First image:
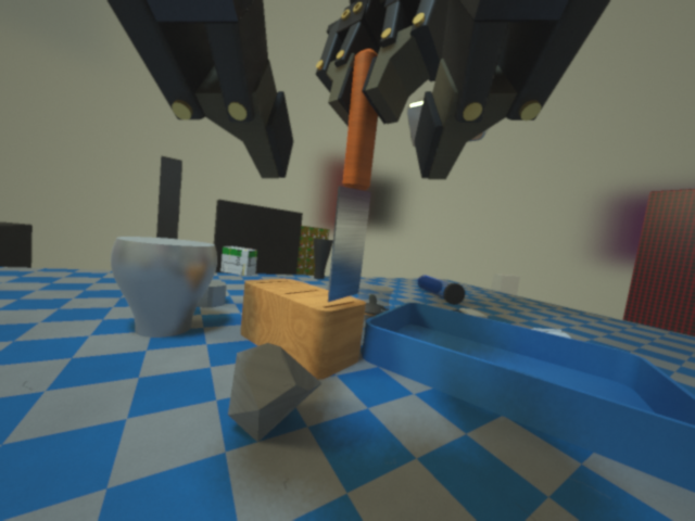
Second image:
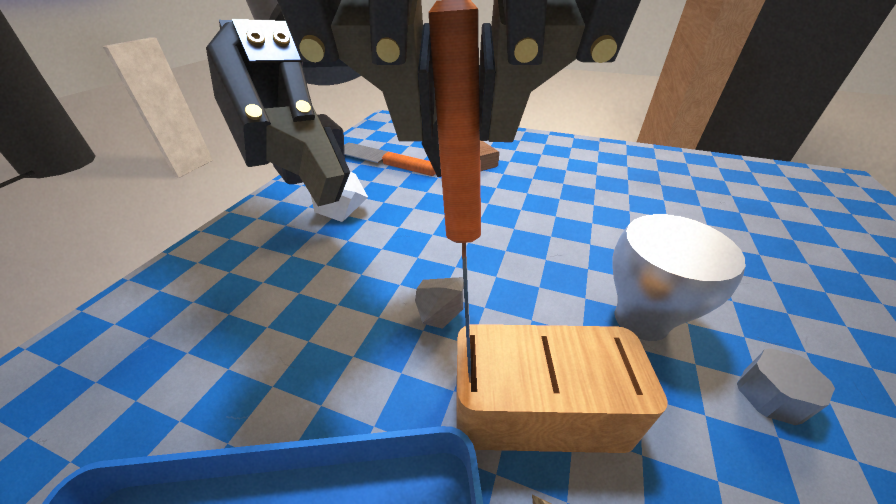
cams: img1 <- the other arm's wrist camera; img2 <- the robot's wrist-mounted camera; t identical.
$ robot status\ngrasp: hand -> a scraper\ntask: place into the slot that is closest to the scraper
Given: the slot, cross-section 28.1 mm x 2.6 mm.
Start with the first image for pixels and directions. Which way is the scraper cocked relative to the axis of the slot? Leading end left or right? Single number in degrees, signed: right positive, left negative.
+1
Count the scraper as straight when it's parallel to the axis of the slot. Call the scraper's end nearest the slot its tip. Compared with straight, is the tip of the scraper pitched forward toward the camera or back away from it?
The tip is pitched back away from the camera.
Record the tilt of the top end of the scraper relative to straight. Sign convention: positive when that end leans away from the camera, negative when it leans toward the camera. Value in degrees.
-7°
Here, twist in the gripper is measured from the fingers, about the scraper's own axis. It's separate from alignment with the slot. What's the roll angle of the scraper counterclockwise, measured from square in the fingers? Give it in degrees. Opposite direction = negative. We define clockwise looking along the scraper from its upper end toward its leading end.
0
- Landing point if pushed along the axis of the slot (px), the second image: (468, 361)
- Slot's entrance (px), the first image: (340, 304)
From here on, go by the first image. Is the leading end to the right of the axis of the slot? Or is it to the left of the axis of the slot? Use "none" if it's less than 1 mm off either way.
Right
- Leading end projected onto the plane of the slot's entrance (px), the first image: (343, 305)
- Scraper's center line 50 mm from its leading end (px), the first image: (353, 210)
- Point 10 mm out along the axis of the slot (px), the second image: (474, 347)
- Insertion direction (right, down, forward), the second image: [0.00, 0.76, 0.64]
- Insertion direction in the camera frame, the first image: [-0.12, 0.99, 0.08]
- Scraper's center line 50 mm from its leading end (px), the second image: (464, 261)
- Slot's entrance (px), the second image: (473, 361)
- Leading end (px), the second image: (469, 355)
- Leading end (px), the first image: (344, 297)
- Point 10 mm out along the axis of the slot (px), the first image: (342, 287)
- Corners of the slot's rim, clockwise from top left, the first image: (322, 306), (353, 301), (356, 302), (325, 308)
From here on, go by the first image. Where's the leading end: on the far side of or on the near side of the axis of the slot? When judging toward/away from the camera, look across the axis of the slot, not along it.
Near side
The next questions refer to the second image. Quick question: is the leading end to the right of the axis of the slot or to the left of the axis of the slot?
Left
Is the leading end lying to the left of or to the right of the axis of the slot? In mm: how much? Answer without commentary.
Left, 2 mm
